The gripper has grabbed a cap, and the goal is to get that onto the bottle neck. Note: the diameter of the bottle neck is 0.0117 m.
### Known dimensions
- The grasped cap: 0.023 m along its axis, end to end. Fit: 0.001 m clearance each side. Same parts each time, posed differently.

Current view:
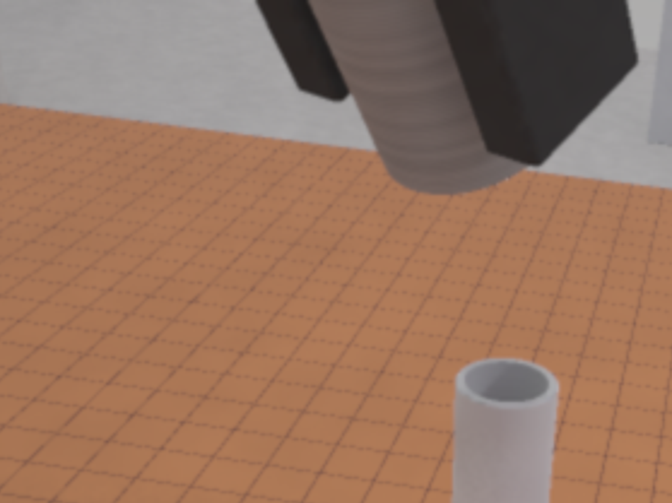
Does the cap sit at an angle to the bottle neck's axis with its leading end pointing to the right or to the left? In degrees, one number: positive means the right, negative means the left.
19

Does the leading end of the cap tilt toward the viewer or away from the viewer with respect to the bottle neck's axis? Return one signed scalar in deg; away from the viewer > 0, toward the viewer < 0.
20
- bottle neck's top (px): [507, 381]
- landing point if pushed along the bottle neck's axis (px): [466, 407]

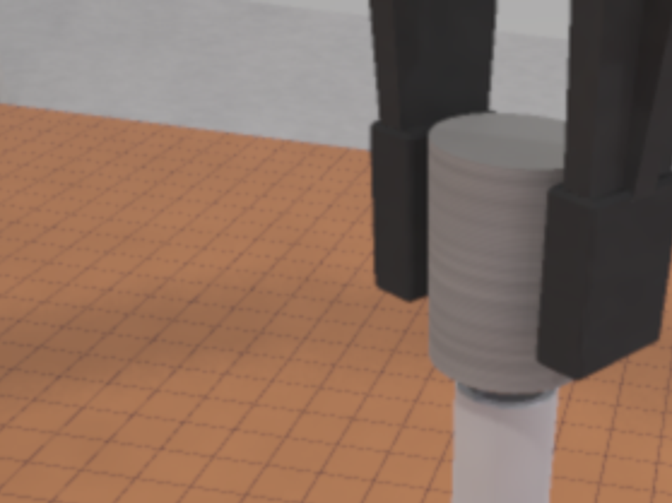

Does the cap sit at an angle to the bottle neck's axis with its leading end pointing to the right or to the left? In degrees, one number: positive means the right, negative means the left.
0

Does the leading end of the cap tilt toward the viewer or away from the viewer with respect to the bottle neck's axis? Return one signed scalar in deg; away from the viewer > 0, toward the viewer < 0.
0
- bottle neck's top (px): [507, 381]
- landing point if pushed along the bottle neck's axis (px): [507, 381]

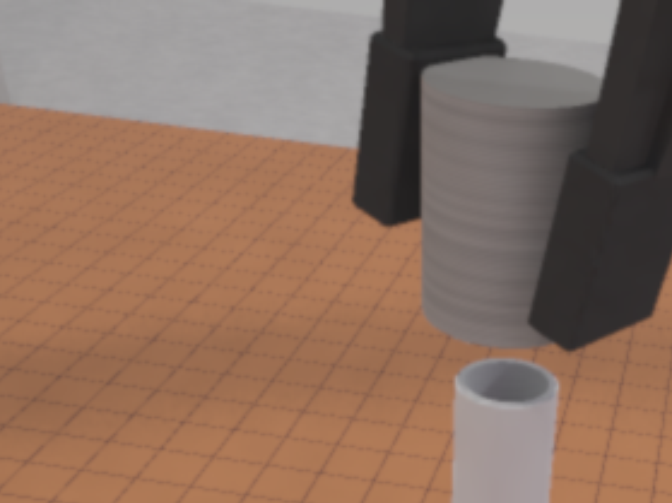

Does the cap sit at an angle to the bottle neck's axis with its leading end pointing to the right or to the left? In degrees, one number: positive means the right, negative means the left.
0

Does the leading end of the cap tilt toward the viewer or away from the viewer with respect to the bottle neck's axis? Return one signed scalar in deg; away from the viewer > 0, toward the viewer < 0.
0
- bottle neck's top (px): [507, 381]
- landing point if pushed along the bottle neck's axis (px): [501, 384]

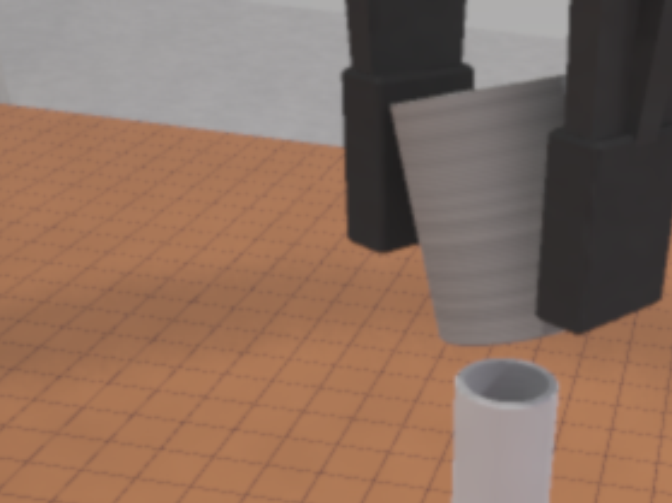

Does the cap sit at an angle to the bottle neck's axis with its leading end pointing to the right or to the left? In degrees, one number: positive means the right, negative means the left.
13

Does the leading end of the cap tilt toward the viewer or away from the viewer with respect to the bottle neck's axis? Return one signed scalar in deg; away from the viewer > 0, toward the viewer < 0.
-13
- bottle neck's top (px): [507, 381]
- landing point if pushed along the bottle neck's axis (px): [516, 386]

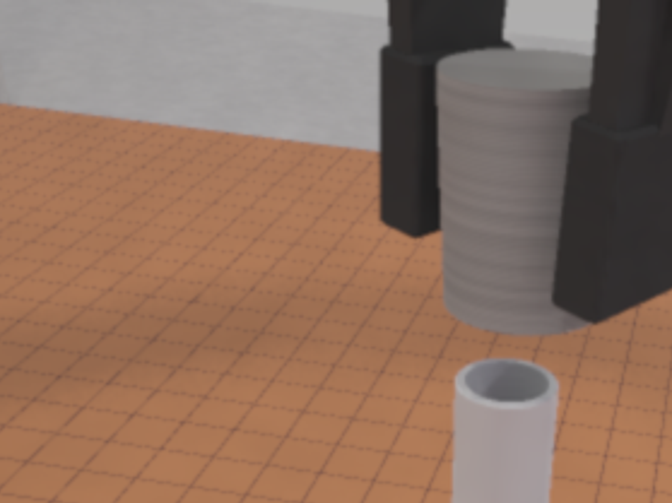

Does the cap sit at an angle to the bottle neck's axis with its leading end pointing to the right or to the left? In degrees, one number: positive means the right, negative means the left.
2

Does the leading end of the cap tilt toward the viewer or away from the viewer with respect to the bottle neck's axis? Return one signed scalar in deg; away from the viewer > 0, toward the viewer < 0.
-2
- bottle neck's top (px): [507, 381]
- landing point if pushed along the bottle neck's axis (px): [521, 381]

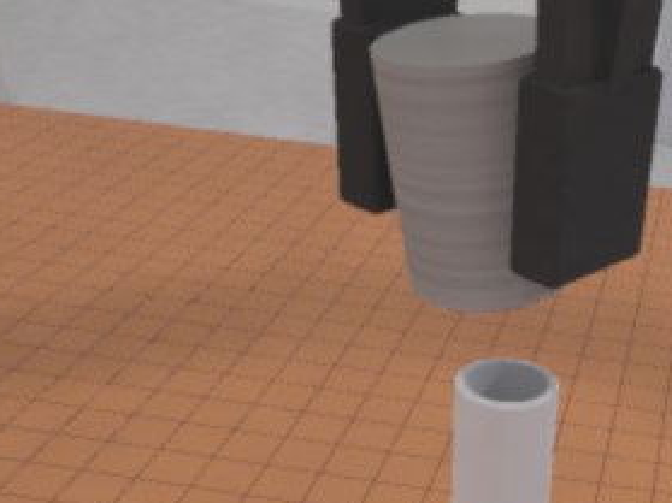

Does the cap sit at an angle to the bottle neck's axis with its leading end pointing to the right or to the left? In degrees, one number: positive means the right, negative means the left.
8

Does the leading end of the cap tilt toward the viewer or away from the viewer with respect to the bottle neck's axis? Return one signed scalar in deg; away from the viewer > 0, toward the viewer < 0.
3
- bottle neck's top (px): [507, 381]
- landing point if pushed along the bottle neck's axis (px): [488, 375]

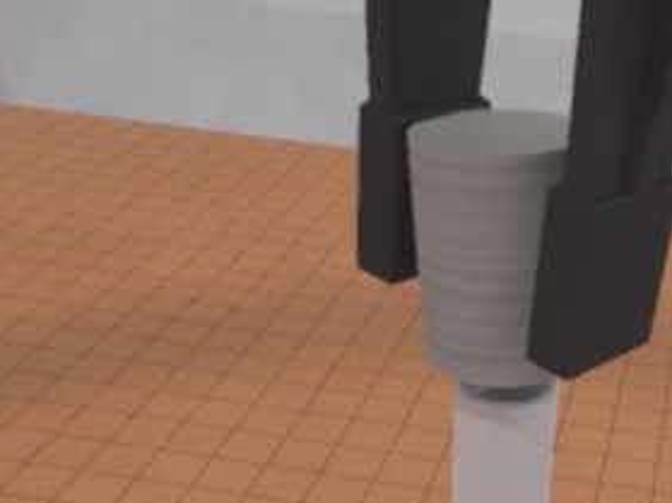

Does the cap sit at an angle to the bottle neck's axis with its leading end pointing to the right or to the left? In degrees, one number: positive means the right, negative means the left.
4

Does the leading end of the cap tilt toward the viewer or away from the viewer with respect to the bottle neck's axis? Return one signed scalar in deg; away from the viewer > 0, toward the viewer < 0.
-2
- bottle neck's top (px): [507, 381]
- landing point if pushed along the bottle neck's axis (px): [504, 382]

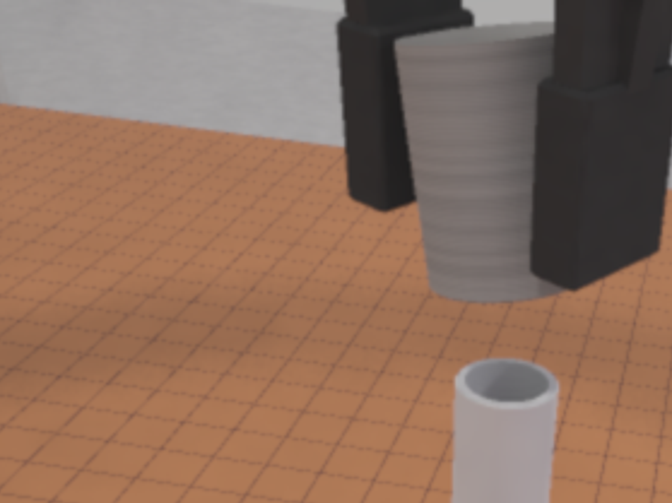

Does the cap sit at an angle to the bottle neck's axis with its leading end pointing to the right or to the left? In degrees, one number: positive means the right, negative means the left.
9

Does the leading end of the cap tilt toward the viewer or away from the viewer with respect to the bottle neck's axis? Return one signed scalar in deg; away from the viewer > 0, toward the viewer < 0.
-7
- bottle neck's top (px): [507, 381]
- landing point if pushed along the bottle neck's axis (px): [506, 380]
